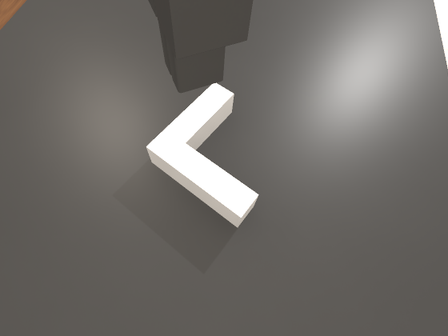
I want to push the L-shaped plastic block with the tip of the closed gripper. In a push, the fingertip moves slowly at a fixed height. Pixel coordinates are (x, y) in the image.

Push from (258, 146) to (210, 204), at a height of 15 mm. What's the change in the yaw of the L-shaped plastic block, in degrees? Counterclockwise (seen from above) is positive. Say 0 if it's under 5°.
-33
